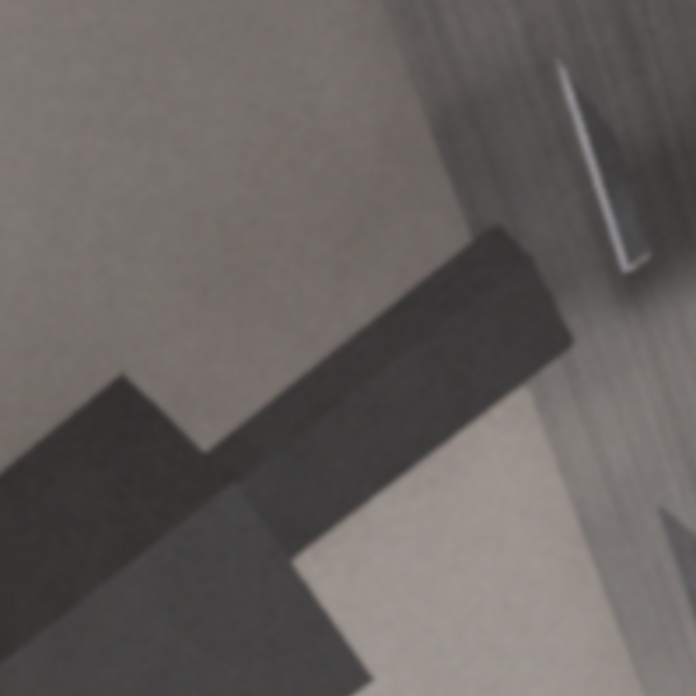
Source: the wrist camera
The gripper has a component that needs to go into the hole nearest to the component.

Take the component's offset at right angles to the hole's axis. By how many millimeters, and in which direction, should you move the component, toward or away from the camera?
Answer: 8.7 mm toward the camera

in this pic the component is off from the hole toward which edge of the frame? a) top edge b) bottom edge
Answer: b

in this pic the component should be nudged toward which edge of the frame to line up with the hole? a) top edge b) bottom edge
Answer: a

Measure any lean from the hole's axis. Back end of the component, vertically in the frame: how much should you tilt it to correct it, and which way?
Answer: 6°, up

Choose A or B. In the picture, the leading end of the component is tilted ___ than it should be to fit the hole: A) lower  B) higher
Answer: B

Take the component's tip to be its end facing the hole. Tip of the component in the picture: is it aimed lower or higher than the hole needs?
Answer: higher
